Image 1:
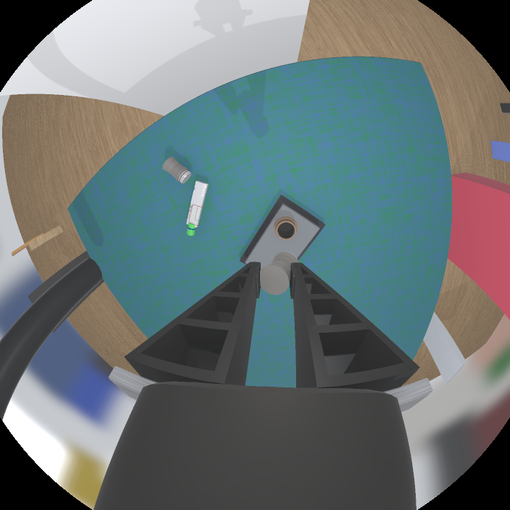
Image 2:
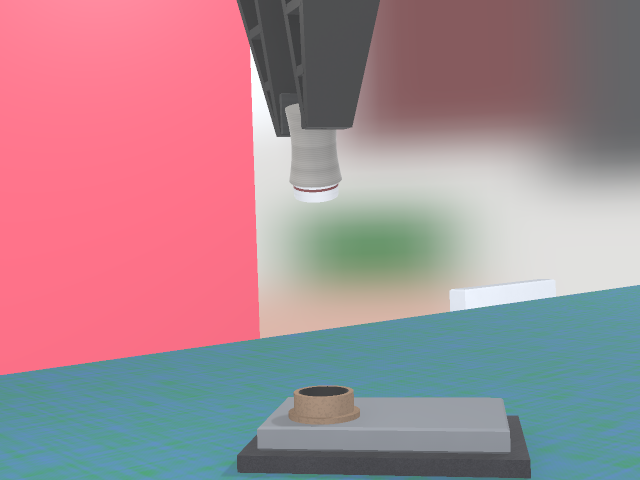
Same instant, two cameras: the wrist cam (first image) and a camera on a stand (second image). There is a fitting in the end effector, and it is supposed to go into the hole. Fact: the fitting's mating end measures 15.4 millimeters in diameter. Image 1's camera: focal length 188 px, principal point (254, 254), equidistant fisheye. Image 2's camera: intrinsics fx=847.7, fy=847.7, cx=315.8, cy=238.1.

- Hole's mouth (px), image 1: (286, 230)
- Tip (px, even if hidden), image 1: (287, 262)
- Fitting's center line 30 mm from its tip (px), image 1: (273, 280)
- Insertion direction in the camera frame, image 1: [0.10, -0.46, 0.88]
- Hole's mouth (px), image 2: (323, 391)
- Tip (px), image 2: (316, 195)
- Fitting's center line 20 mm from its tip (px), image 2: (313, 138)
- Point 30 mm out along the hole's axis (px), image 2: (320, 304)
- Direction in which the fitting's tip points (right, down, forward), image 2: [0.05, 0.93, 0.36]
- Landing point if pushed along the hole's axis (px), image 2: (322, 392)
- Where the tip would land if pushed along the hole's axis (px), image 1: (284, 229)
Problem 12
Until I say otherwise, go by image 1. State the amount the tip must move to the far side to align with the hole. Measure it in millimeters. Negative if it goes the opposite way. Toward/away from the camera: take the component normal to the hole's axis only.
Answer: 1.5
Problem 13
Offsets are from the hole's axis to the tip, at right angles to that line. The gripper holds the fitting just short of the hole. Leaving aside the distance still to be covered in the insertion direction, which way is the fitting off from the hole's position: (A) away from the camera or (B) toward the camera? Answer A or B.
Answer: B
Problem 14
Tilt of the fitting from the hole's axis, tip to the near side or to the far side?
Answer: Far side
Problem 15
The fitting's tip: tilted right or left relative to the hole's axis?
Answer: Right
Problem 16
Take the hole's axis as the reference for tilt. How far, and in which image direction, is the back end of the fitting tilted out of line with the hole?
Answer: 16° to the left
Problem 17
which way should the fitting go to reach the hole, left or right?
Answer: right
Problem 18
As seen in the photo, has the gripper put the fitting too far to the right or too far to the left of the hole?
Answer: It has put it too far to the left.
